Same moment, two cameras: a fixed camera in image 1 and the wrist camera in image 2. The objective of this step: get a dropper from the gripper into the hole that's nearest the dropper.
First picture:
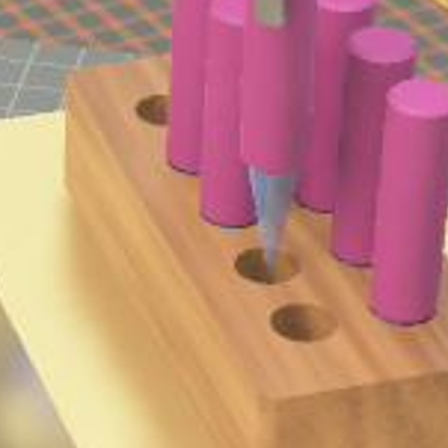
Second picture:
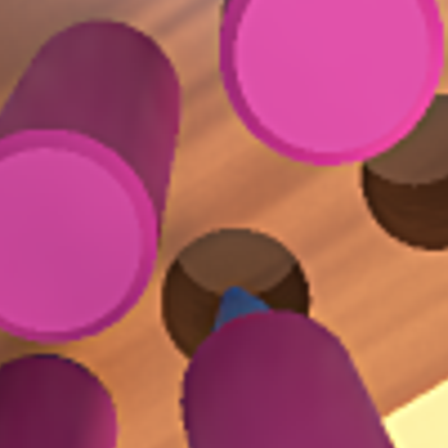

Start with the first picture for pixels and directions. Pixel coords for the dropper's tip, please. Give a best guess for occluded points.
(270,260)

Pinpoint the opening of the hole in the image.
(266,265)

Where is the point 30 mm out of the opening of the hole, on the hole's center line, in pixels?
(275,138)

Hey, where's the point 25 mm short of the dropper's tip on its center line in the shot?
(274,161)

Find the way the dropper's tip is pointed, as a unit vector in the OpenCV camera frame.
[0.04, 0.76, 0.65]

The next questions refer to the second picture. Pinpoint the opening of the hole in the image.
(235,302)

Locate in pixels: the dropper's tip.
(234,298)

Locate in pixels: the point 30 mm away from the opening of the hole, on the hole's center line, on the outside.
(231,412)

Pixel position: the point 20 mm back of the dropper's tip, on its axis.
(259,368)

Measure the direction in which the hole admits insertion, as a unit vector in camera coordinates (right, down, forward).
[0.03, -0.44, 0.90]

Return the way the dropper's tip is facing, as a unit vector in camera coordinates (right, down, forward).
[-0.07, -0.44, 0.89]

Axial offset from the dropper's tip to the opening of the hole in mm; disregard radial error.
1 mm

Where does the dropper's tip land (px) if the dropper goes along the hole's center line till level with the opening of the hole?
(235,294)

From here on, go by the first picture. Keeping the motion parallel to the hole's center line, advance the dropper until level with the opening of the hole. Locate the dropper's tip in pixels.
(270,266)

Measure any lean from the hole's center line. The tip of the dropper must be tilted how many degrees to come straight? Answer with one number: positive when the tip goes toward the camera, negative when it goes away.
+6°

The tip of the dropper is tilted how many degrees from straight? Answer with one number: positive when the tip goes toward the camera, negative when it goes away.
-6°

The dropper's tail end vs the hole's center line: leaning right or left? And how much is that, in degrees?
left, 1 degree
